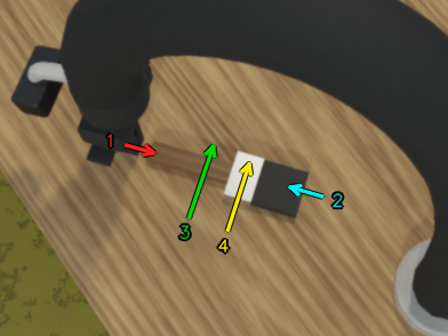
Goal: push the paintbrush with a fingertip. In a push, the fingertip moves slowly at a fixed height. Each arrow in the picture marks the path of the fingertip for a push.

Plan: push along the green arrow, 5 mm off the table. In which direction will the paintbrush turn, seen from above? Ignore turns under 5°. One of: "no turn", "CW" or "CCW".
CW
